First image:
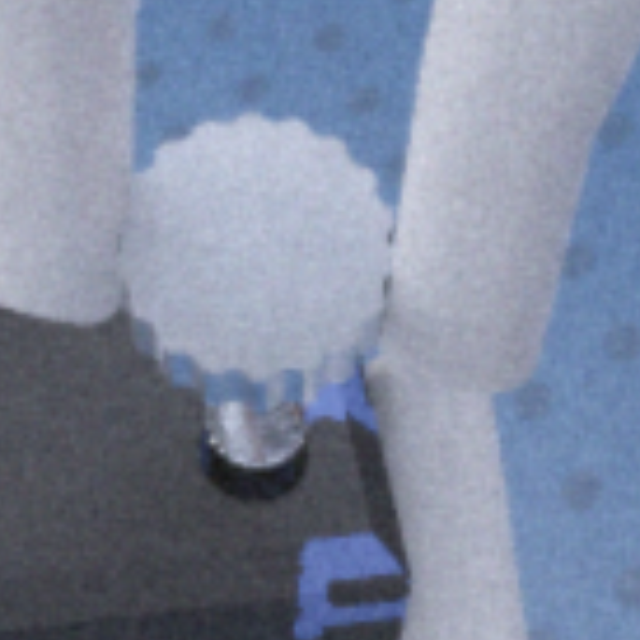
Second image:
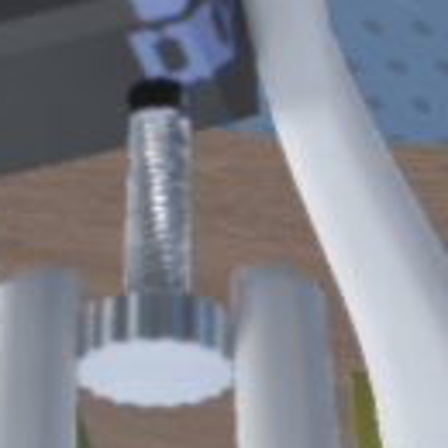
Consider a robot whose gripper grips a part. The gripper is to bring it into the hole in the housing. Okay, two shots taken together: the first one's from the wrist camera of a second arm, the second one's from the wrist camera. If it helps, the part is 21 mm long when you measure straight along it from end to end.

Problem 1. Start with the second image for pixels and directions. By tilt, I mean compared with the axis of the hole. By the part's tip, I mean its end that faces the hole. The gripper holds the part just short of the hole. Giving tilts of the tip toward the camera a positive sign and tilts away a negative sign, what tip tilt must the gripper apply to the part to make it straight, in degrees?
-10°
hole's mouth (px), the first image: [253, 450]
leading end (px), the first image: [256, 419]
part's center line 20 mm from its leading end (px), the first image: [254, 248]
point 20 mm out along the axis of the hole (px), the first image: [276, 219]
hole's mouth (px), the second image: [159, 98]
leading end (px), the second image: [159, 122]
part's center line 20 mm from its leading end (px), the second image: [155, 365]
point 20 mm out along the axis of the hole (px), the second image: [163, 311]
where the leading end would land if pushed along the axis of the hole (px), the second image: [159, 97]
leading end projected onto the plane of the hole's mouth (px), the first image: [253, 446]
